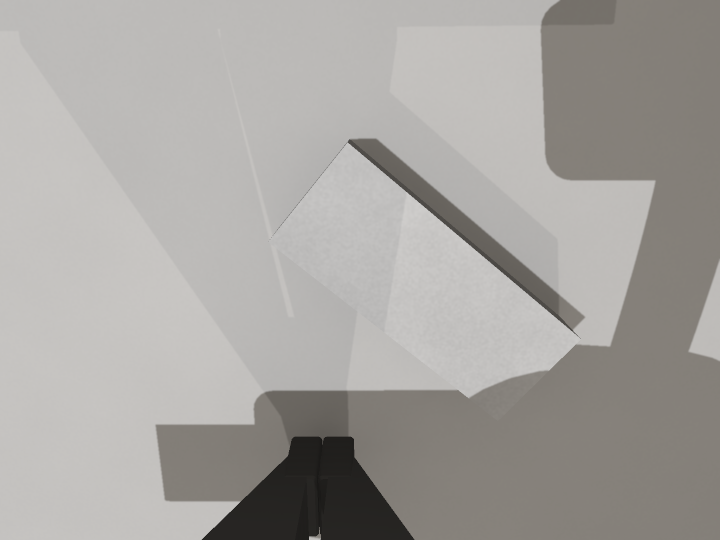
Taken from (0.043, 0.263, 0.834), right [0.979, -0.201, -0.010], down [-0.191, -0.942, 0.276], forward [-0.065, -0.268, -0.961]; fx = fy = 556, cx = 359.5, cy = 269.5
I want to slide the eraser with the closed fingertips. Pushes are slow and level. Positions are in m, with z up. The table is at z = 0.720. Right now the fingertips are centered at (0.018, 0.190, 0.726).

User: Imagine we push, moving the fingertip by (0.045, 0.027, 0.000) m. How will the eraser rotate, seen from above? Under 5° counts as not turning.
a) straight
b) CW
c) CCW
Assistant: c

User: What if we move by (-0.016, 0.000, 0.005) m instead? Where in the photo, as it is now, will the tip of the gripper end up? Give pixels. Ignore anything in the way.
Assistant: (250, 490)
